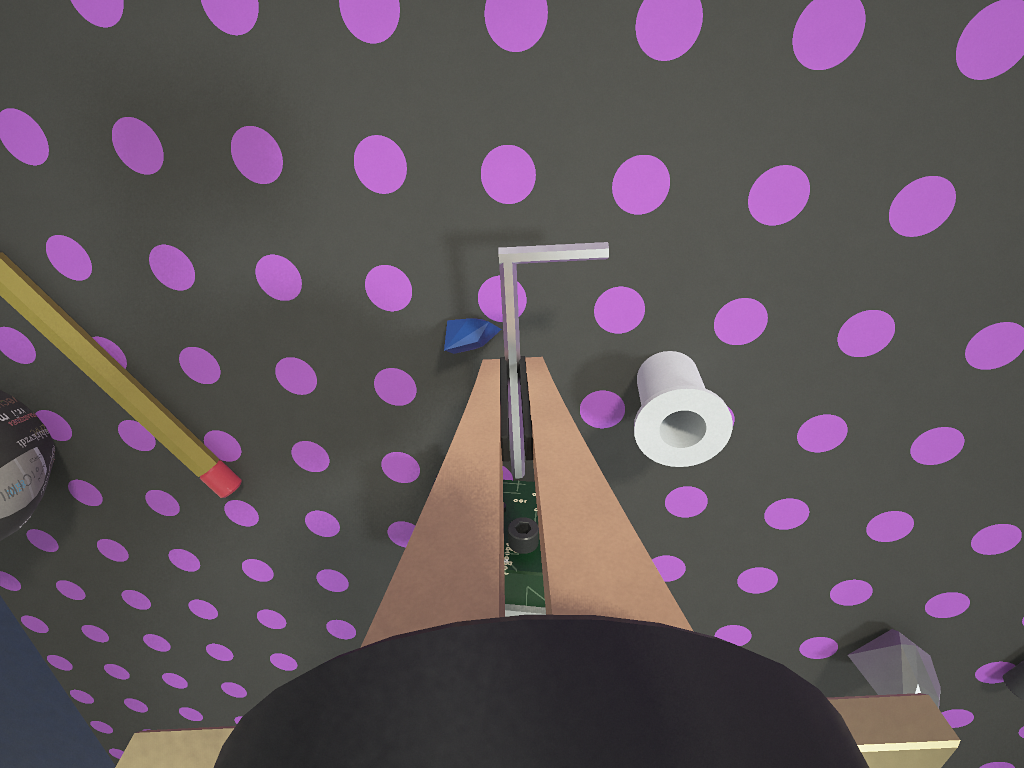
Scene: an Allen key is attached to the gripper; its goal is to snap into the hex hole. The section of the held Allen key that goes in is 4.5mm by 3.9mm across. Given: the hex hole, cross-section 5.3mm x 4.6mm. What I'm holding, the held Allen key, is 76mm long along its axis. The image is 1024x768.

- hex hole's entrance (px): (523, 527)
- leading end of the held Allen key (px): (518, 474)
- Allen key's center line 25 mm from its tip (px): (515, 412)
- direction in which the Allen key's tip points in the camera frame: [0.05, 0.86, 0.51]
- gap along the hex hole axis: 10.2 mm
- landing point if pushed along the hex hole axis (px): (518, 498)
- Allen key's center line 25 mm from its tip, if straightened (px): (518, 411)
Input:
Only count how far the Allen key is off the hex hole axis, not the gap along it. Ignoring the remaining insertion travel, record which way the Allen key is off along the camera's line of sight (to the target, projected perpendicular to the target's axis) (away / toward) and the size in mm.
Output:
Away, 13.6 mm
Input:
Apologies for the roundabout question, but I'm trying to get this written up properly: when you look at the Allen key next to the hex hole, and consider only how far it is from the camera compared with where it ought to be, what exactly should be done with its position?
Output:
Move it closer to the camera
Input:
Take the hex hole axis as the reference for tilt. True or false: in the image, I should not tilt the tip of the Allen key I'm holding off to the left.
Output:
False
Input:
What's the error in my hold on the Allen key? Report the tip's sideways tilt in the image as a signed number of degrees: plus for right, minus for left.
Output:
2°
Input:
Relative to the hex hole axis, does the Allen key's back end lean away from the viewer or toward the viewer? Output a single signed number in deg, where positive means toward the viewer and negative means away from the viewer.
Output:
1
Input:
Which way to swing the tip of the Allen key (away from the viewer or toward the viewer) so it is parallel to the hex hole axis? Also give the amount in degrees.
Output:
toward, 1 degree
